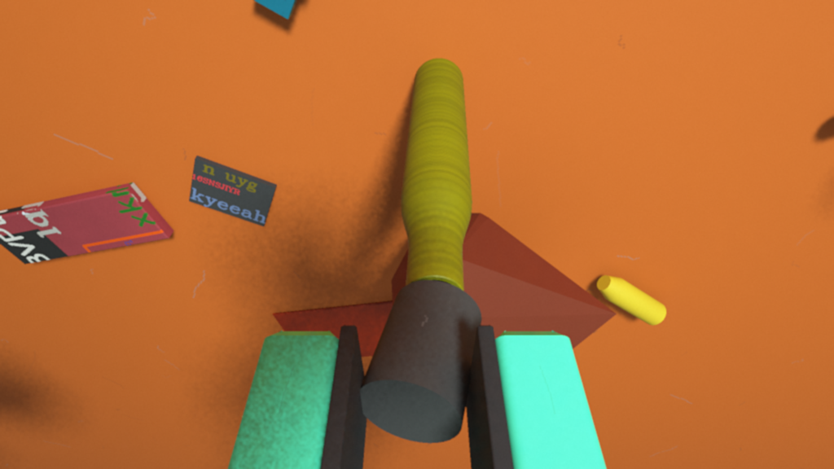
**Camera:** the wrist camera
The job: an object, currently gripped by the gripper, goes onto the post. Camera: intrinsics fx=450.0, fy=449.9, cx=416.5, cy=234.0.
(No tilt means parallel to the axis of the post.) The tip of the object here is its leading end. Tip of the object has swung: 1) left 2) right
2
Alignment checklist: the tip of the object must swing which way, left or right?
left
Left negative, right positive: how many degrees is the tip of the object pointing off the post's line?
11.7°
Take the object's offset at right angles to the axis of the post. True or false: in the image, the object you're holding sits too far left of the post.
False
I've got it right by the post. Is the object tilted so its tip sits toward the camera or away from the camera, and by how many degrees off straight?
Tip away from the camera, 4.5°
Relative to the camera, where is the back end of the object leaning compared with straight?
Toward the camera
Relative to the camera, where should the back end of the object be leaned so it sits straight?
Away from the camera
